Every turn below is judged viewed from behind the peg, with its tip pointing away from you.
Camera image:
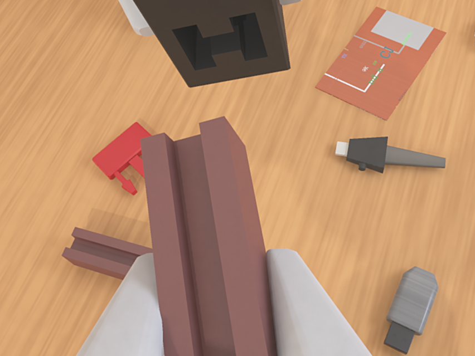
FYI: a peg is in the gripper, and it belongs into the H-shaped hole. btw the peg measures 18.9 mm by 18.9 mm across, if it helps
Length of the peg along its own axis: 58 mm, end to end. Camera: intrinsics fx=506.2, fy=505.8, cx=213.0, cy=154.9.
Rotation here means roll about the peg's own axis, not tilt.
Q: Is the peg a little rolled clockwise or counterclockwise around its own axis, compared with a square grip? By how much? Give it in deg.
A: Counterclockwise, 16 deg
